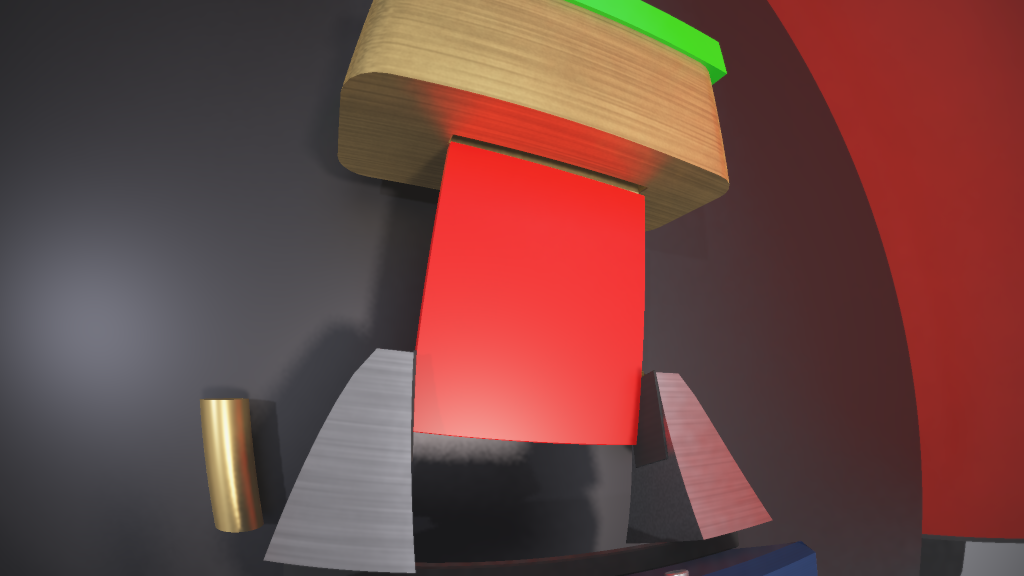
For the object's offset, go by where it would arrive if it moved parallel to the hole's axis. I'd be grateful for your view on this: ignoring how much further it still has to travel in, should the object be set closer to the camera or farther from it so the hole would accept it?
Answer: closer
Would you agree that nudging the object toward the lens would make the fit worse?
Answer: No
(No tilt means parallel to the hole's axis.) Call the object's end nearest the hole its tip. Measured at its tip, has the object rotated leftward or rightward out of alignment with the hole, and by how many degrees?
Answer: Rightward, 2°
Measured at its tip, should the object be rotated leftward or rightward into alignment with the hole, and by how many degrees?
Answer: Leftward, 2°
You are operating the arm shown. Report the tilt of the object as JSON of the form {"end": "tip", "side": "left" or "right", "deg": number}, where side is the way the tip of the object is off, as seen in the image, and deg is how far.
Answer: {"end": "tip", "side": "right", "deg": 2}
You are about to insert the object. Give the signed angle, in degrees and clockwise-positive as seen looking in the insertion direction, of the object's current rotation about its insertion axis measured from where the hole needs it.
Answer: -2°
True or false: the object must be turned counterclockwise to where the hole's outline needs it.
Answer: False
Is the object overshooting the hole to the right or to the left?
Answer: left
